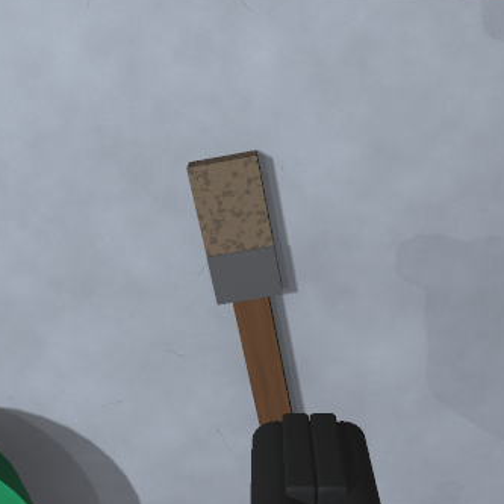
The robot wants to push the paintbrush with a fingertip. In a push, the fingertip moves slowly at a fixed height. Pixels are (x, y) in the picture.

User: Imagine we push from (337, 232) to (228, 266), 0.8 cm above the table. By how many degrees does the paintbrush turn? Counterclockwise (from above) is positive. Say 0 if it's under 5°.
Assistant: 20
